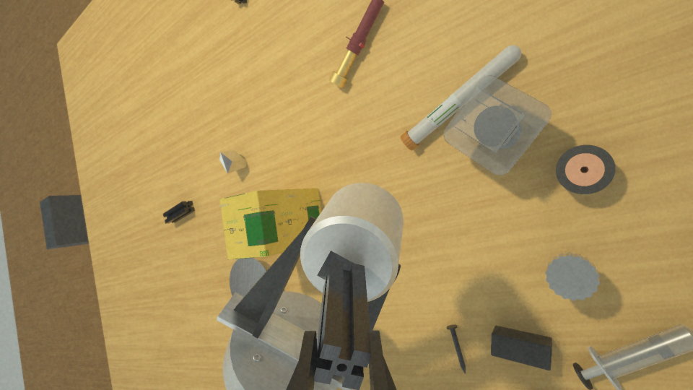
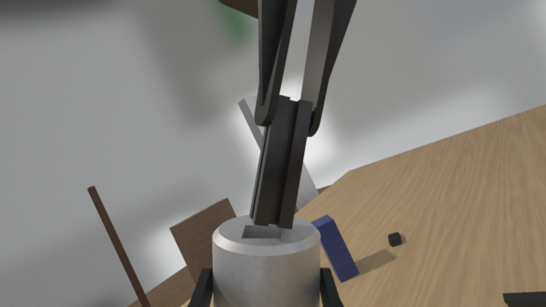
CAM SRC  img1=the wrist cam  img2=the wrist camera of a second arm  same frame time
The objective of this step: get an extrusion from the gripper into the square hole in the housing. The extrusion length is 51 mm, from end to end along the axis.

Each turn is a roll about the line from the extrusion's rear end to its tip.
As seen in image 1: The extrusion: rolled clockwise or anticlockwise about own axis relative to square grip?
clockwise
